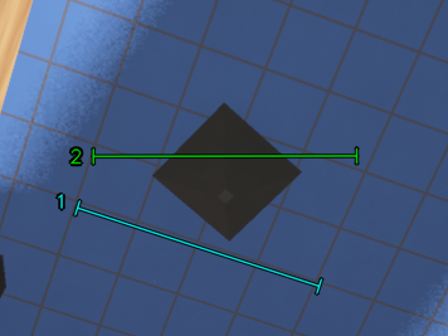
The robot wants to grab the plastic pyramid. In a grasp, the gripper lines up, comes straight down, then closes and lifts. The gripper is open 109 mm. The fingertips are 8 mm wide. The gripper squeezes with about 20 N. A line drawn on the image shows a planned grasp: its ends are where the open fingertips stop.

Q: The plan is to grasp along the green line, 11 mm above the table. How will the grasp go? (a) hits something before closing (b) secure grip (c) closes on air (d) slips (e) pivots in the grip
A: d
